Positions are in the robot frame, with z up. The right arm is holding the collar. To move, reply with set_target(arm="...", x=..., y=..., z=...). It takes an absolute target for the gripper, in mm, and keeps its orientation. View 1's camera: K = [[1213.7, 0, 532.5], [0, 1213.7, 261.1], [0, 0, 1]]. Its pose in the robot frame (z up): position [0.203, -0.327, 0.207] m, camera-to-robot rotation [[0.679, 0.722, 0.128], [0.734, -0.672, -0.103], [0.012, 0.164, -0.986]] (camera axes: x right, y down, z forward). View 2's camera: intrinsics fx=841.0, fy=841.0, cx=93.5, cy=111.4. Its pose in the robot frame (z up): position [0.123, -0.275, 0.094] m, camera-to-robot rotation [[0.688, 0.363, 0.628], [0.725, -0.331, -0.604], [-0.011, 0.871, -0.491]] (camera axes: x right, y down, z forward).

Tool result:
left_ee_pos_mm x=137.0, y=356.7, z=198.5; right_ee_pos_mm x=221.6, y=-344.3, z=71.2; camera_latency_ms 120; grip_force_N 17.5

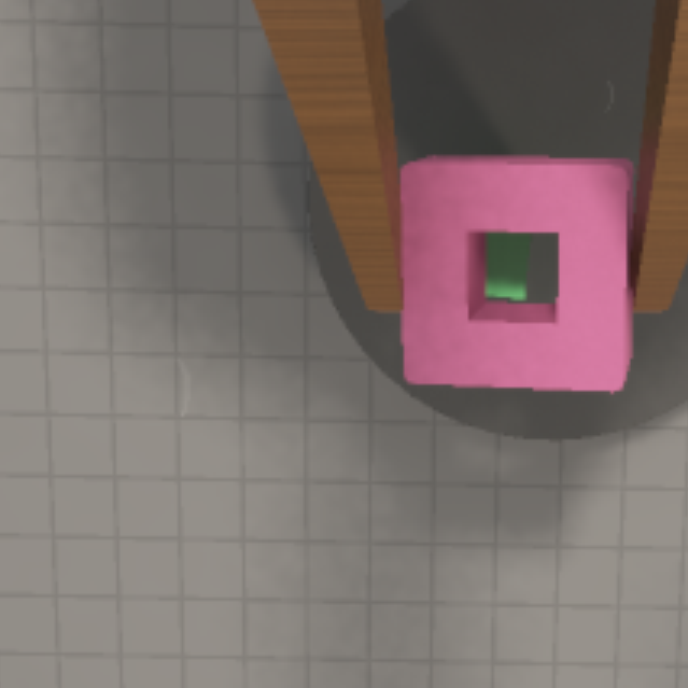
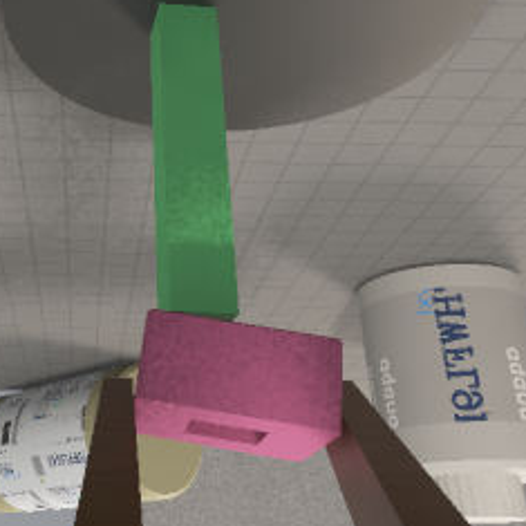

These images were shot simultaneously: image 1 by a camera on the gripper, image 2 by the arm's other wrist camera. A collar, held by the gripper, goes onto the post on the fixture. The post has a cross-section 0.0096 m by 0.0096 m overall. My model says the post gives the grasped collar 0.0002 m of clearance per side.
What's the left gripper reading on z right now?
198.5 mm
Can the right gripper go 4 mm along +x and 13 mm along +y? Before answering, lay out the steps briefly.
Now at x=221.6, y=-344.3, z=71.2
Move by x=4.0, y=13.0, z=0.0
x: 221.6 + 4.0 = 225.6
y: -344.3 + 13.0 = -331.3
z: 71.2 + 0.0 = 71.2
Answer: set_target(arm="right", x=225.6, y=-331.3, z=71.2)
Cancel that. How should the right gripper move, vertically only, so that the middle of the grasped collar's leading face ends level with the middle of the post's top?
set_target(arm="right", x=221.6, y=-344.3, z=67.6)
